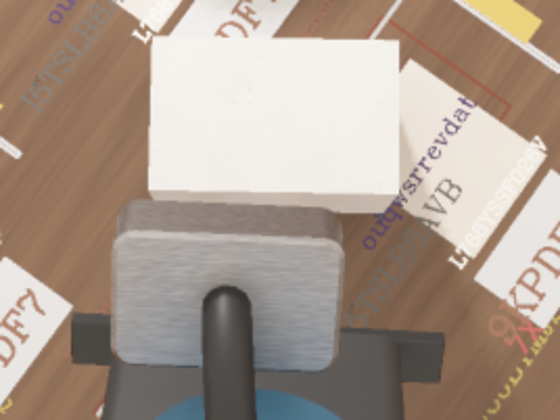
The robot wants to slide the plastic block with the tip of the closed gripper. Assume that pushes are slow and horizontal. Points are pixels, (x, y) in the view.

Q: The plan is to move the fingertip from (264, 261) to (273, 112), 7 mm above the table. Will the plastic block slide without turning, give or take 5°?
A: Yes
